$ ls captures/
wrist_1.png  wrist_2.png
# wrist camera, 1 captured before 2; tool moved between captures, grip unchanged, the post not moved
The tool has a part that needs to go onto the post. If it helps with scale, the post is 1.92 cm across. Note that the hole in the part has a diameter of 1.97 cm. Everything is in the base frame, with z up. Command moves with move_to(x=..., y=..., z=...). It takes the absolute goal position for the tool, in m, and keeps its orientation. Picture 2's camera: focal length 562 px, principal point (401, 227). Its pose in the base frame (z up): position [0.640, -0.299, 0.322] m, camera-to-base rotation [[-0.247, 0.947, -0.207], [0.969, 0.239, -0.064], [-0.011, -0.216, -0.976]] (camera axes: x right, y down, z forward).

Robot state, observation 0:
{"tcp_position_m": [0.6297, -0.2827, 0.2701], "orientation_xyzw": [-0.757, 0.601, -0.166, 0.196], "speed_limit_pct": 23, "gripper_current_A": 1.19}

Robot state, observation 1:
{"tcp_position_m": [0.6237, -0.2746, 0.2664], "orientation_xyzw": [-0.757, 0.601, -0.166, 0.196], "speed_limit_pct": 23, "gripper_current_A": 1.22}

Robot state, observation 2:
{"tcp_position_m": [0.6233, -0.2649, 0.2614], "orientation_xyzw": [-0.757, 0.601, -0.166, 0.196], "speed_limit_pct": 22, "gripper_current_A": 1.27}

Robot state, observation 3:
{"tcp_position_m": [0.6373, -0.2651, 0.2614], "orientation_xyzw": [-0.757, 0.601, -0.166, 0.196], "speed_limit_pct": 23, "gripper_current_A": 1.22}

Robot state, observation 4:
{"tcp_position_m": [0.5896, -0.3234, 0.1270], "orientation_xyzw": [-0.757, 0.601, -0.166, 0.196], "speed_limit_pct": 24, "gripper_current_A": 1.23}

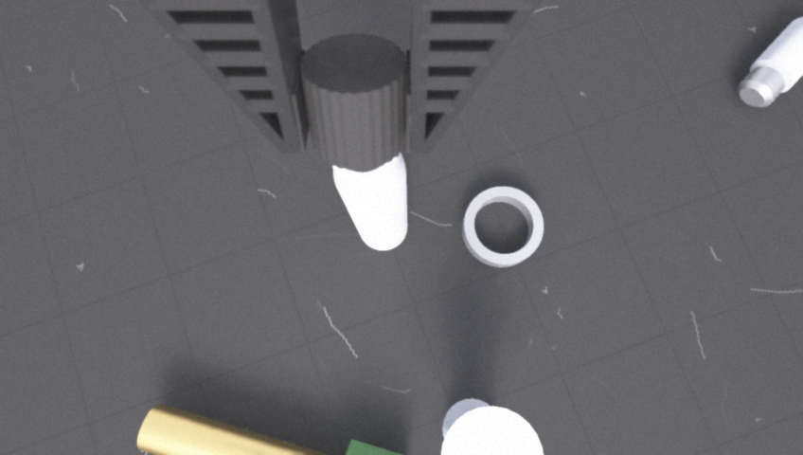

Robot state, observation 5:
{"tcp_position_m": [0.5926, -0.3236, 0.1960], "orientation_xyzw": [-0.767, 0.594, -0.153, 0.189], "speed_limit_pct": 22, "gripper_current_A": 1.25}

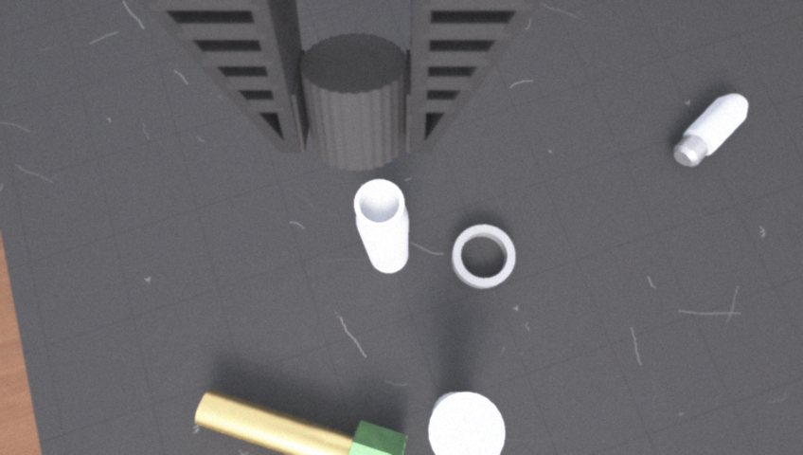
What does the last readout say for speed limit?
22%
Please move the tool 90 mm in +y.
move_to(x=0.5926, y=-0.2336, z=0.1960)
